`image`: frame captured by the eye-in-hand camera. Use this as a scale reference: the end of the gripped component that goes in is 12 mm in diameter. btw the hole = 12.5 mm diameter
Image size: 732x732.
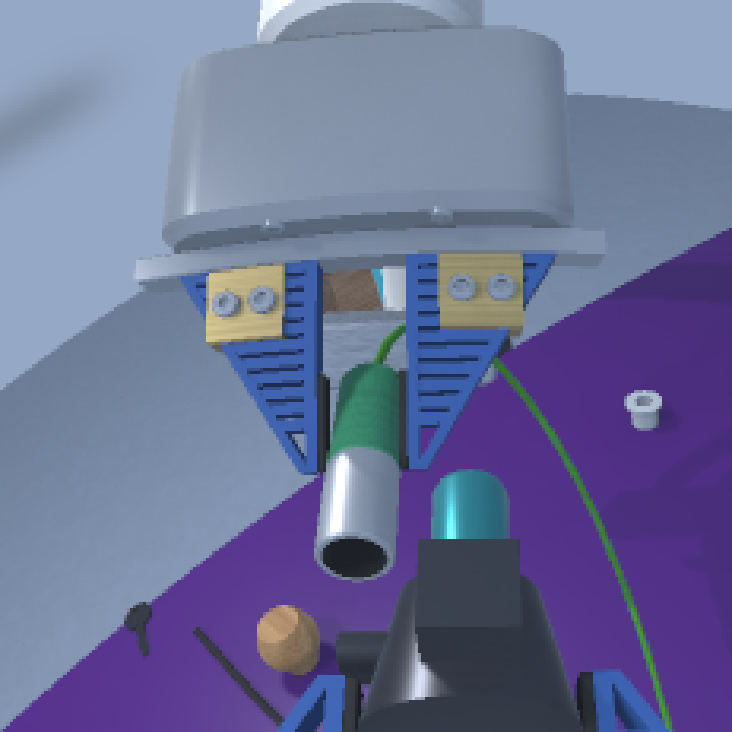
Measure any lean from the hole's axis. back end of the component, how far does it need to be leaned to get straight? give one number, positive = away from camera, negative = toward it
-4°
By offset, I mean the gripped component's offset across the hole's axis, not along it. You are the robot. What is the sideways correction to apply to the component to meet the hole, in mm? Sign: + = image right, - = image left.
-19.4 mm
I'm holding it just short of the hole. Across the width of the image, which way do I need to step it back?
To the left.
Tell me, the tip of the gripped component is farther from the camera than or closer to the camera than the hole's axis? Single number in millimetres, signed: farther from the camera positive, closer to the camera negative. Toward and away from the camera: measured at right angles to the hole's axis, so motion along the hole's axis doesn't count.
-22.0
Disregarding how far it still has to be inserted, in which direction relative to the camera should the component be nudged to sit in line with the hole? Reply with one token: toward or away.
away
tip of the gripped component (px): (470, 490)
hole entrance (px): (354, 558)
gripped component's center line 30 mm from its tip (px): (470, 659)
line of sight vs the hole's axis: 53°
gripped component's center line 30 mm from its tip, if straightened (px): (474, 653)
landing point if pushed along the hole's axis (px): (469, 481)
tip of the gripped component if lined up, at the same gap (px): (353, 566)
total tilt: 4°
